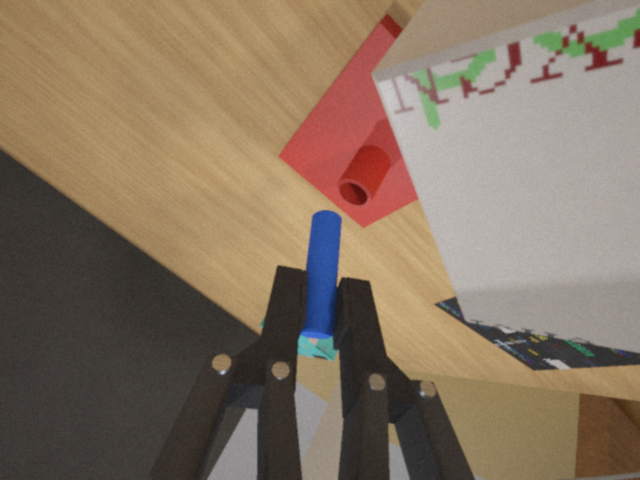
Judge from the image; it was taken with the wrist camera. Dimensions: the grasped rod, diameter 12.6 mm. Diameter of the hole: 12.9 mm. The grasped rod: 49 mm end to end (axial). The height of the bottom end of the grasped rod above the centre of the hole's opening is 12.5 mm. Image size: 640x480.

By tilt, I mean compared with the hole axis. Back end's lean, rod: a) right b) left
a
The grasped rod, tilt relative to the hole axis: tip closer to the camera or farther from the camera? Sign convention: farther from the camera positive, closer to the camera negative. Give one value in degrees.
0
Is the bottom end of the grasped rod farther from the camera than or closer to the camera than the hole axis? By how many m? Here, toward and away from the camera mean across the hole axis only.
0.0061 m farther
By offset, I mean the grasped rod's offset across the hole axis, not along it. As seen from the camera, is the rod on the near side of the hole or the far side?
far
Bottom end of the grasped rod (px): [327, 216]
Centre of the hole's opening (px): [353, 194]
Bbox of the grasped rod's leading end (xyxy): [314, 209, 339, 223]
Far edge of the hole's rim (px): [348, 202]
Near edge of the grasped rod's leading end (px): [330, 210]
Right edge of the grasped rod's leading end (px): [339, 219]
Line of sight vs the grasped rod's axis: 59 degrees
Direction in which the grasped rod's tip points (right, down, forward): [0.09, -0.88, 0.46]
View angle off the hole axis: 50 degrees
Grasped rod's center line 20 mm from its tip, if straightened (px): [304, 253]
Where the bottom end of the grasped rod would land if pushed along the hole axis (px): [339, 196]
